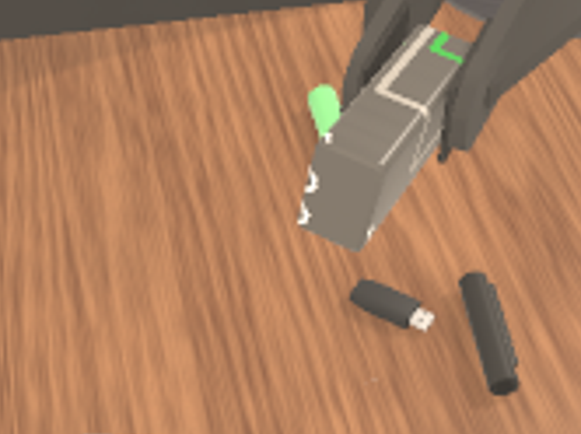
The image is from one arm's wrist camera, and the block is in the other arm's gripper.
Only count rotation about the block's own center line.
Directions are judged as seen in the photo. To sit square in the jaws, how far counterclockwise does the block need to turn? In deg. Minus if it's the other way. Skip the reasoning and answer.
8
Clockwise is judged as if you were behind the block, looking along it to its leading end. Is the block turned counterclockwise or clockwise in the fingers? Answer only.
counterclockwise
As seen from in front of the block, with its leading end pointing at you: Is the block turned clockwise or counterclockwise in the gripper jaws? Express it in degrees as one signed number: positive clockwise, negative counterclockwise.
8
